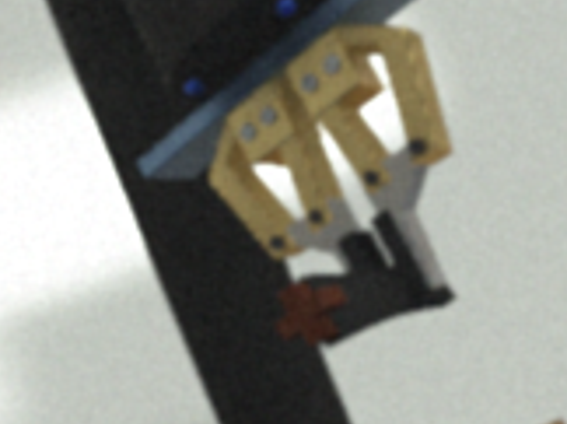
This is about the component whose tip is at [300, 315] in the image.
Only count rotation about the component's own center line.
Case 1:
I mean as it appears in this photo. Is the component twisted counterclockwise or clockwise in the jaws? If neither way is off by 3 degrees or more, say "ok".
counterclockwise

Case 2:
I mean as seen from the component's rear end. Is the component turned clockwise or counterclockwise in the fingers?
clockwise

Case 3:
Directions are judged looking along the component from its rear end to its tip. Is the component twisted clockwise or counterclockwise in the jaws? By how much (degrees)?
7 degrees clockwise
